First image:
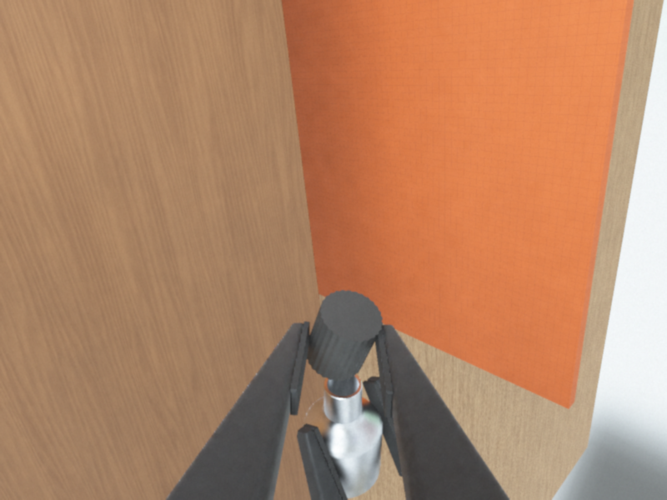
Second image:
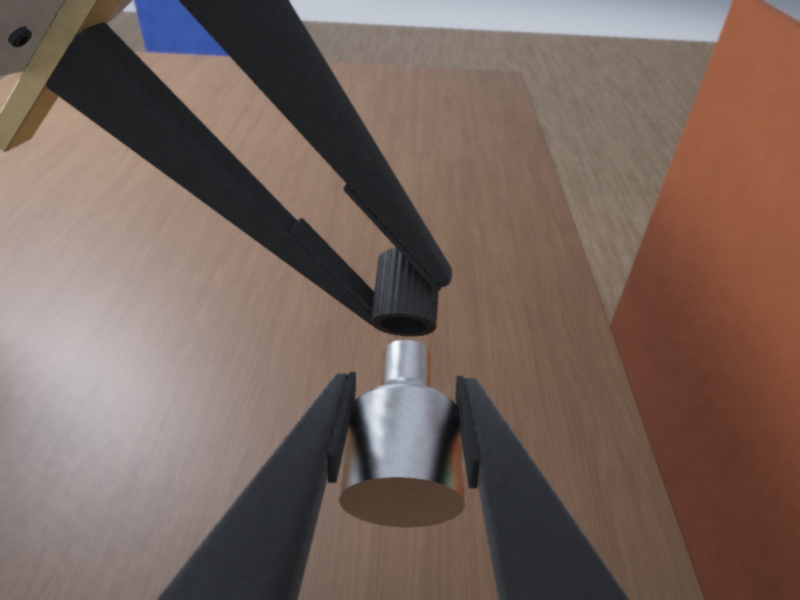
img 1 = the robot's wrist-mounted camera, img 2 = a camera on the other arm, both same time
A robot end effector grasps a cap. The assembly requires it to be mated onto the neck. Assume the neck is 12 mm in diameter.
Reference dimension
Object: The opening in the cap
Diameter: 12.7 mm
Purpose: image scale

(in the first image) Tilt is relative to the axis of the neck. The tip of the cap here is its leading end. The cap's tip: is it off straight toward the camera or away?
Away, by 12°.
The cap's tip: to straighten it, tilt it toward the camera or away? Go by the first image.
Toward, by 12°.
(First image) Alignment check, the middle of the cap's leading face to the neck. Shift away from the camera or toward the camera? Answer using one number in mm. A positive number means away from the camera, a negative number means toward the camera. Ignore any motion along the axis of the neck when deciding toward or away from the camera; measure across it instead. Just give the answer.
-1.0
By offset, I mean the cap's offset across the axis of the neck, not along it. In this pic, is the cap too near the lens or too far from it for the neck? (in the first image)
Too far
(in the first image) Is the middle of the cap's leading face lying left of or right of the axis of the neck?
left
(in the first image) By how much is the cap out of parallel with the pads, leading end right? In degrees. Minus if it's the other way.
-14
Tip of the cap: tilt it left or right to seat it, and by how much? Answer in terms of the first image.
Right by 15°
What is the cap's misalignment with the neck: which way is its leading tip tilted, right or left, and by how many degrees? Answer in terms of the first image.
Left, 15 degrees
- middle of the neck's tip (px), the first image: (342, 384)
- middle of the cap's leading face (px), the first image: (334, 354)
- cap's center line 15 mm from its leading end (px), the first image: (347, 324)
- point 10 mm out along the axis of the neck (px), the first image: (342, 360)
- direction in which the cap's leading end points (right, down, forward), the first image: [-0.25, 0.71, 0.66]
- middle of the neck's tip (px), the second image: (406, 353)
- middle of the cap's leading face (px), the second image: (403, 325)
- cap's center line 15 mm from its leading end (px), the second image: (408, 275)
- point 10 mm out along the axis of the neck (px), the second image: (407, 323)
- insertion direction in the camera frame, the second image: [-0.03, 0.75, -0.66]
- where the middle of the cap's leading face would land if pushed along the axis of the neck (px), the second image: (402, 359)
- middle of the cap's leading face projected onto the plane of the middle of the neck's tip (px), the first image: (334, 381)
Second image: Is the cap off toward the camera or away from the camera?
away from the camera
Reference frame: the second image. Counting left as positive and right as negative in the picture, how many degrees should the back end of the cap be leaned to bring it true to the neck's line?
3°
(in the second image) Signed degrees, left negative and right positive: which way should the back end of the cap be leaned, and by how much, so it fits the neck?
-3°
